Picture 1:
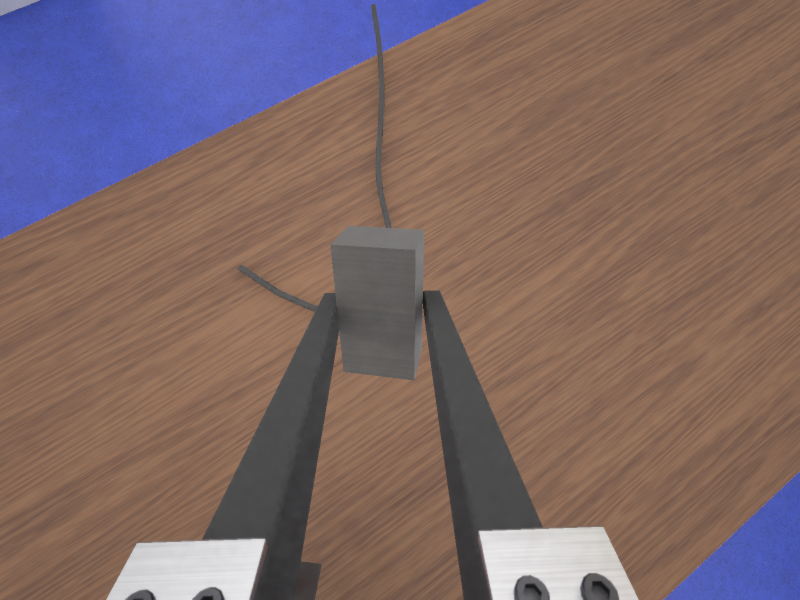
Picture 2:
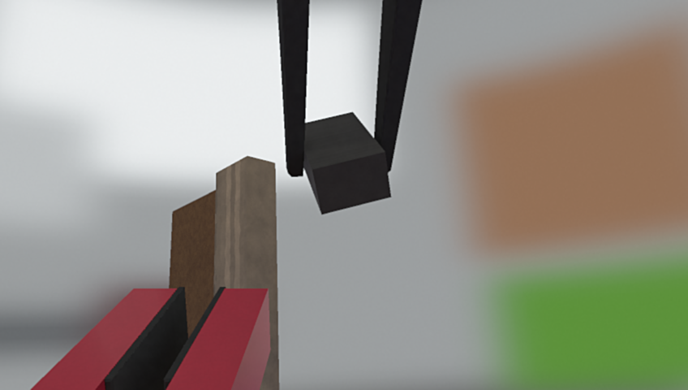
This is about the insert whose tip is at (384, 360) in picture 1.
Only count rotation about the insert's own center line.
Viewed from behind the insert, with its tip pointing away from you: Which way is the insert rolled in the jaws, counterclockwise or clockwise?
Clockwise

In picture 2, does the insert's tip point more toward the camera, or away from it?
Toward

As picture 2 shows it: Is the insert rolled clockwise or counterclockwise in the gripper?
Counterclockwise

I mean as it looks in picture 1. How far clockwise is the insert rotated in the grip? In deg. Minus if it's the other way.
13
